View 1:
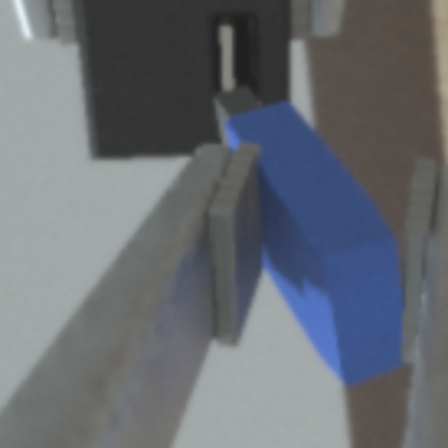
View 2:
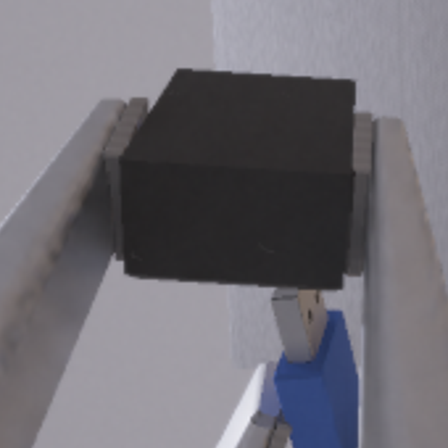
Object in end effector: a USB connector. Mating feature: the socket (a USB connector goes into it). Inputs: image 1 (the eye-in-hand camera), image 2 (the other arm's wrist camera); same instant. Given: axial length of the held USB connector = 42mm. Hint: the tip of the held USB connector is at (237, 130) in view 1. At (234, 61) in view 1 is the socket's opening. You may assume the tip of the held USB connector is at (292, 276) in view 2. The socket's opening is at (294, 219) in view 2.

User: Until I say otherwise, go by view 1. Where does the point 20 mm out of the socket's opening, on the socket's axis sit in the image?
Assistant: (242, 130)
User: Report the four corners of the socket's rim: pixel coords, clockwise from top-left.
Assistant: (212, 16), (253, 16), (255, 103), (215, 104)
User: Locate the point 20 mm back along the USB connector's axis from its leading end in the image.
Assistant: (292, 206)
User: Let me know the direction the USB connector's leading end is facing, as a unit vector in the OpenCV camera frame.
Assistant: [-0.46, -0.49, 0.74]
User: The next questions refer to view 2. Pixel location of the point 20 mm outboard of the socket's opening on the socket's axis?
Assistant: (289, 334)
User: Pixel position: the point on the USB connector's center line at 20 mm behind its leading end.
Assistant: (319, 380)
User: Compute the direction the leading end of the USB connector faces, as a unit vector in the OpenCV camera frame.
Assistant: [-0.20, -0.90, -0.39]
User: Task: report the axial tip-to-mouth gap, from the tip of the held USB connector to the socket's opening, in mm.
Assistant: 12.1 mm
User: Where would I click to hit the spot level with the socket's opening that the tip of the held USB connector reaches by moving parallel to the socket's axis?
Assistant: (295, 207)
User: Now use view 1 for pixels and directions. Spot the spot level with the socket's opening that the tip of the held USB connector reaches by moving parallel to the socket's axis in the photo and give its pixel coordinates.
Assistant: (233, 88)
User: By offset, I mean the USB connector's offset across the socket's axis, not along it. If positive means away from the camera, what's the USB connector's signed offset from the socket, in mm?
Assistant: +4.0 mm
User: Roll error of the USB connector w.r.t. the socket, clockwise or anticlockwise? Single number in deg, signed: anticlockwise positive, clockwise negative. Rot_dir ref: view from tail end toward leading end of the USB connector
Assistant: 8
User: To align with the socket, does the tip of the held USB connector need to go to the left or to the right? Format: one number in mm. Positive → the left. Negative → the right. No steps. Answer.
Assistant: -0.5
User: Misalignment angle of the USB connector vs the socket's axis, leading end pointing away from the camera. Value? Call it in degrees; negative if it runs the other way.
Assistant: -1
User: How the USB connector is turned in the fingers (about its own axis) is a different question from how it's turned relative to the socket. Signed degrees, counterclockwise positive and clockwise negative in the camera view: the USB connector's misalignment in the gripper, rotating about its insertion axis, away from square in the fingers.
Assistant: 8°
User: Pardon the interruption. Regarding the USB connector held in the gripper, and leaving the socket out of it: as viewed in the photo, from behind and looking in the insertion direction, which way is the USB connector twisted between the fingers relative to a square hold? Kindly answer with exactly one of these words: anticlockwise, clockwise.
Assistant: anticlockwise
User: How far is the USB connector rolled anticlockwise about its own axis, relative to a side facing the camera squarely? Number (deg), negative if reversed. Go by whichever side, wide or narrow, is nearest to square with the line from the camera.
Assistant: -21
